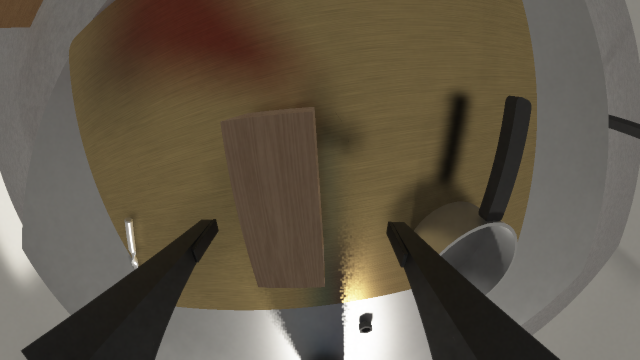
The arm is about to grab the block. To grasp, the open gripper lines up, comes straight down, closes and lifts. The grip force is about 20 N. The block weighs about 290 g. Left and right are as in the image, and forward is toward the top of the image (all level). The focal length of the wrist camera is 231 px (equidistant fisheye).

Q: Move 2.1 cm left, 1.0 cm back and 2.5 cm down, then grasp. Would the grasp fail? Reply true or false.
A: true

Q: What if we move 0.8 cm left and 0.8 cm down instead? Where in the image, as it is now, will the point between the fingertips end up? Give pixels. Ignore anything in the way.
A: (287, 220)

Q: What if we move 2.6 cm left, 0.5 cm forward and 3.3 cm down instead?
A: (265, 194)

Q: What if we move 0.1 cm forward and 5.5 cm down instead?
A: (305, 187)

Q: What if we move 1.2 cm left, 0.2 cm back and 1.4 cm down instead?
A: (281, 218)

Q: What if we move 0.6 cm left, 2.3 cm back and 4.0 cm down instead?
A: (296, 224)

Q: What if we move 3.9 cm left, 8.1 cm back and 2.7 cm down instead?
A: (261, 288)

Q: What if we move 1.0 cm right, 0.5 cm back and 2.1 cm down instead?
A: (319, 216)

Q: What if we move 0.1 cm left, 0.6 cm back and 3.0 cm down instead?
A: (302, 211)
